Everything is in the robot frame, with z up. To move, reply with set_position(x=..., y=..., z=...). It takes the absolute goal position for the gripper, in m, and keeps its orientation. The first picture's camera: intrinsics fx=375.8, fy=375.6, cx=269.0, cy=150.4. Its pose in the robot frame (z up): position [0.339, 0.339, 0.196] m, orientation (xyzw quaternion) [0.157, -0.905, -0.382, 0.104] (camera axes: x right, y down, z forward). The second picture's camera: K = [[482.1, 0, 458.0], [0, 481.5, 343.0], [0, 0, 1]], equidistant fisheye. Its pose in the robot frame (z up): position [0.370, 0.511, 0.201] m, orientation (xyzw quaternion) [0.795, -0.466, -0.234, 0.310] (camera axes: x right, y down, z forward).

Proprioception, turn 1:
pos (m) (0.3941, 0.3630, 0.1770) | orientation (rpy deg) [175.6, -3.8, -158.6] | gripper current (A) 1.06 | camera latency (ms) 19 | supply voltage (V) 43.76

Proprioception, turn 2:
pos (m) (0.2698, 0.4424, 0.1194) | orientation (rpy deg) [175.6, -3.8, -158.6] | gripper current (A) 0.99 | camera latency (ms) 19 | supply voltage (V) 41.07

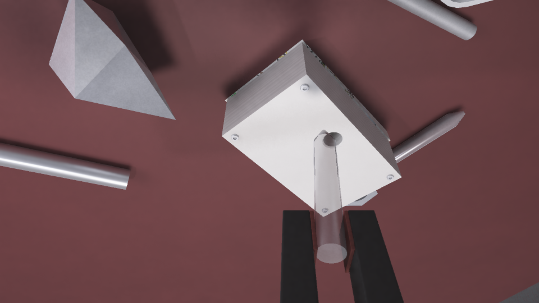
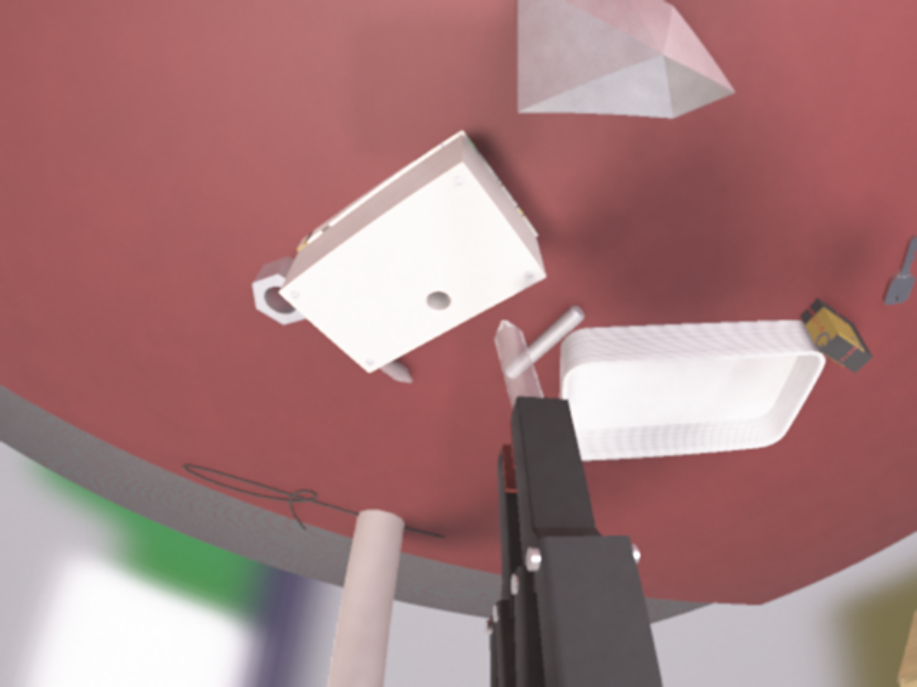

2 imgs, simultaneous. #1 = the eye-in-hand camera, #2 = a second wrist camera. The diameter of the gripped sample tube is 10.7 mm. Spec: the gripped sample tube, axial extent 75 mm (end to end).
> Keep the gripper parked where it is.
set_position(x=0.2698, y=0.4424, z=0.1194)

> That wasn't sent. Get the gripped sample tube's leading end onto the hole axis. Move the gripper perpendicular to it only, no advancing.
set_position(x=0.2507, y=0.4626, z=0.1221)

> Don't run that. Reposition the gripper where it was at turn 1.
set_position(x=0.3941, y=0.3630, z=0.1770)
